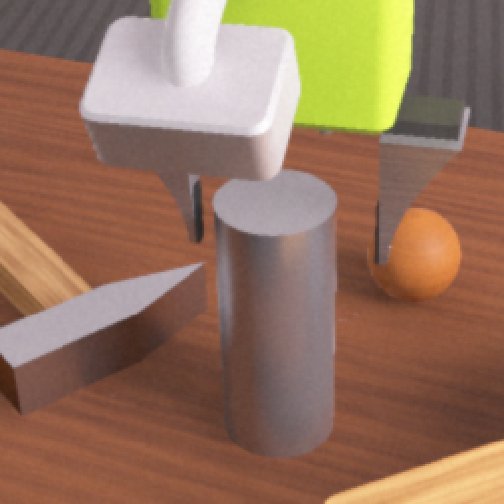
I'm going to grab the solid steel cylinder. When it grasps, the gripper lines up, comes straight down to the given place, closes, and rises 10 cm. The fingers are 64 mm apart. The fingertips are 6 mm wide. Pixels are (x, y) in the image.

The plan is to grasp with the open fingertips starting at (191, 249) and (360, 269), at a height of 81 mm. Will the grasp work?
Yes.
